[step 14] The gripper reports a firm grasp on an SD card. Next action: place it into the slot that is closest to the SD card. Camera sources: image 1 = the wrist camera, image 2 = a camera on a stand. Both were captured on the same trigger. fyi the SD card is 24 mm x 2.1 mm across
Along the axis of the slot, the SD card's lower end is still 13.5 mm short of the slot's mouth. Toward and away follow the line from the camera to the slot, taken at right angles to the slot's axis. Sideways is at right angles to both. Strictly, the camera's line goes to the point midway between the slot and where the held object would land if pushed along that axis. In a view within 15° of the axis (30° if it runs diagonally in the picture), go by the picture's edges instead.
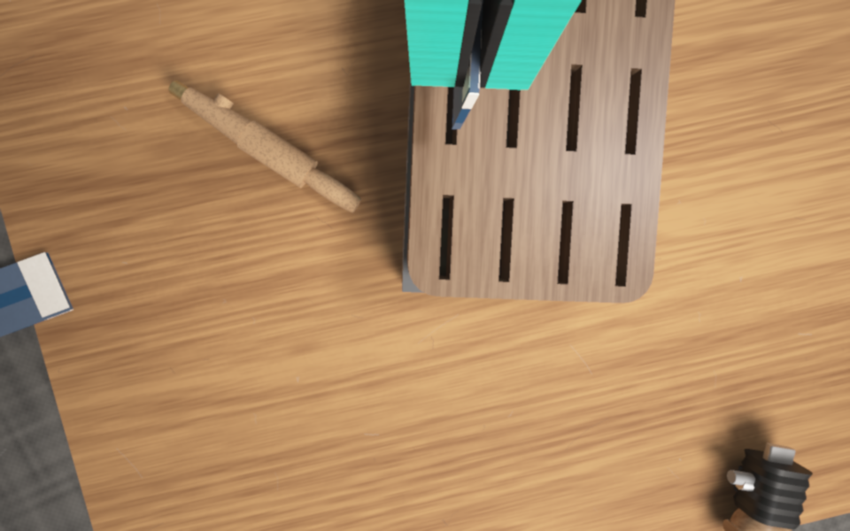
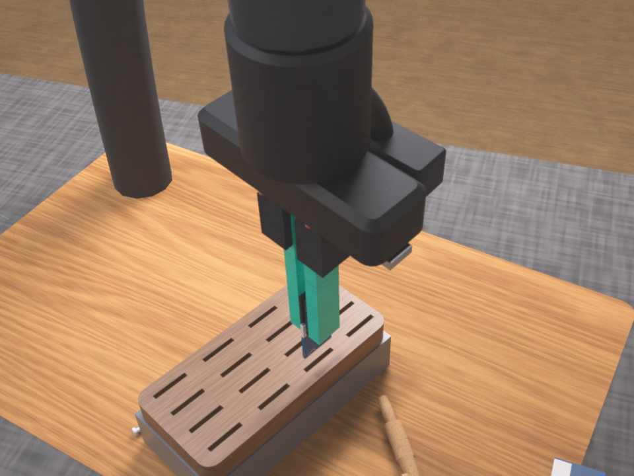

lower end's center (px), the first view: x=458, y=83
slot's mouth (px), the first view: x=452, y=100
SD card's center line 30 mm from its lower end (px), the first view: x=475, y=36
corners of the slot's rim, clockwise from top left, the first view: x=449, y=56, x=460, y=56, x=456, y=145, x=445, y=144
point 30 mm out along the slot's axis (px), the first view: x=467, y=65
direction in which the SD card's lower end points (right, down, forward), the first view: [-0.05, -0.06, 1.00]
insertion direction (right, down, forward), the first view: [-0.05, -0.07, 1.00]
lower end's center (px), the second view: x=317, y=347
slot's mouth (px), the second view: x=318, y=359
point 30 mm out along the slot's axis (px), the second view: x=317, y=329
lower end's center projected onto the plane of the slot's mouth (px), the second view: x=317, y=360
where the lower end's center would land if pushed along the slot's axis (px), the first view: x=452, y=97
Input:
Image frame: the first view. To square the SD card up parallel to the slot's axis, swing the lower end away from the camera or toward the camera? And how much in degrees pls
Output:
0°
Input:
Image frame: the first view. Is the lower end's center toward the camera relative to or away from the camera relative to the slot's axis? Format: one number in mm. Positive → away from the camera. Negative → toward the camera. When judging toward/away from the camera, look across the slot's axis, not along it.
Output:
0.9
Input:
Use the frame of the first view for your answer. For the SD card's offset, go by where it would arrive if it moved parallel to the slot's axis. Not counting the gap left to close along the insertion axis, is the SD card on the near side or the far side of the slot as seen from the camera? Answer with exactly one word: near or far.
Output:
far
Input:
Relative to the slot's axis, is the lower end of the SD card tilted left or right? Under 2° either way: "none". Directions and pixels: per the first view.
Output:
none
